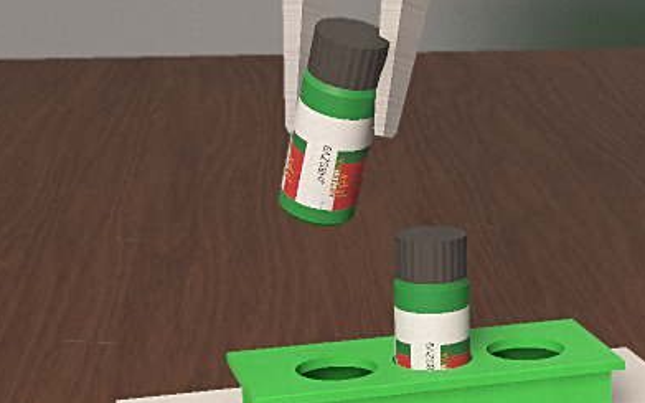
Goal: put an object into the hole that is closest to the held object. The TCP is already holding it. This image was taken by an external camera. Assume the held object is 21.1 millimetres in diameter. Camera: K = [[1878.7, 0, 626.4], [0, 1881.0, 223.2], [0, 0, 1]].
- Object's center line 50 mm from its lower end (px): (350, 46)
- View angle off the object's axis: 62.9°
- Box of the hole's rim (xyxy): [295, 356, 377, 380]
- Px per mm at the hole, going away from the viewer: 1.1
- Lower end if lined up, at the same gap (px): (332, 212)
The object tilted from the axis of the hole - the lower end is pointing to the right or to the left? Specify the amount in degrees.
Left, 11.9°
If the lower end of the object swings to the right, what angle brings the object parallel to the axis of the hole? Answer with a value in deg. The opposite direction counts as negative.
11.9
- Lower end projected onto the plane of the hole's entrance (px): (320, 367)
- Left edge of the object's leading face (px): (285, 206)
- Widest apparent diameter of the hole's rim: 82 px
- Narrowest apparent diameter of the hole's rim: 24 px
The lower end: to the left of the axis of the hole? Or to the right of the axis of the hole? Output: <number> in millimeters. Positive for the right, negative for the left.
-4.4
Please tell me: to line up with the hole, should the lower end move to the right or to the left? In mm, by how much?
Right, 4.4 mm
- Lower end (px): (316, 211)
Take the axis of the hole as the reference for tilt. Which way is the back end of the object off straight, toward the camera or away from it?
Toward the camera, by 15.0°.
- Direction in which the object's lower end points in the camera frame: [-0.25, 0.87, 0.43]
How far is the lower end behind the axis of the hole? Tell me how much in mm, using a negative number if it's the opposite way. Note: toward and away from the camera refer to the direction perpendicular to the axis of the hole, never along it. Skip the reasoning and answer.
1.5
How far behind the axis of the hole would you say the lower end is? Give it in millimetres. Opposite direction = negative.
1.5
